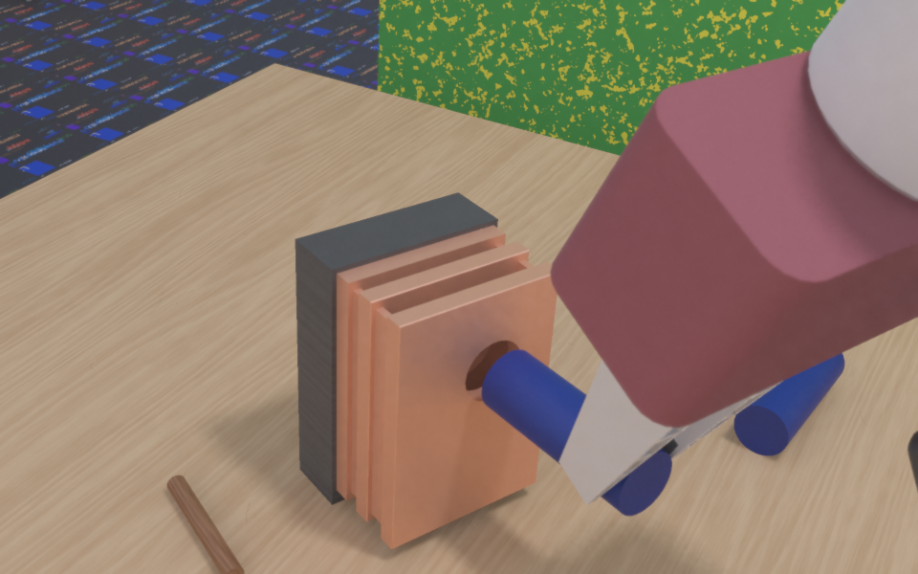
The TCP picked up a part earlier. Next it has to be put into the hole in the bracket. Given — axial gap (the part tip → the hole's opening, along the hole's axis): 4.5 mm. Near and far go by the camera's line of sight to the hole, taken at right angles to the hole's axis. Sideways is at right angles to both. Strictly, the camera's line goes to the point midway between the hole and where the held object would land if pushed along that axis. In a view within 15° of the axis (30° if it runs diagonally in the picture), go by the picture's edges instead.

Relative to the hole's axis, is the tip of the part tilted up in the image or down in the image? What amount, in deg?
Down, 1.6 degrees
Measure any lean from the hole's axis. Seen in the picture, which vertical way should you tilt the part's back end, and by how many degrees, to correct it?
Down, 1.6°
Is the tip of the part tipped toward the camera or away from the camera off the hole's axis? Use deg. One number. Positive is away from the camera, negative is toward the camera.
-1.4
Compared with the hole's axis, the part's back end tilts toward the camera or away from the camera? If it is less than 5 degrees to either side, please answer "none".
none
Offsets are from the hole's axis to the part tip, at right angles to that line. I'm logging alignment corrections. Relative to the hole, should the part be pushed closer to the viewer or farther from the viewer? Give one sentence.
It should be pushed closer to the viewer.
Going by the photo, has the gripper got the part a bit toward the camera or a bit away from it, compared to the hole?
A bit away from the camera, 4 mm.
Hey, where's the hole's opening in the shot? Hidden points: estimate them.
(493, 371)
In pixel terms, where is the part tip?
(507, 379)
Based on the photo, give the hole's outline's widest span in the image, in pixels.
70 px
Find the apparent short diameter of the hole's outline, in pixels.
43 px
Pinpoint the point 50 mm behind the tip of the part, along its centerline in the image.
(605, 453)
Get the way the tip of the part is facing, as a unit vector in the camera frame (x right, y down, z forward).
[-0.62, -0.44, 0.65]
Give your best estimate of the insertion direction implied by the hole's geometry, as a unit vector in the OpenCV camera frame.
[-0.59, -0.45, 0.67]
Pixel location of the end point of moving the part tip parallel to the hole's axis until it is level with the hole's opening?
(500, 373)
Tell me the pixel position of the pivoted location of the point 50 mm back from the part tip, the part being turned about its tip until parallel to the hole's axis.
(601, 455)
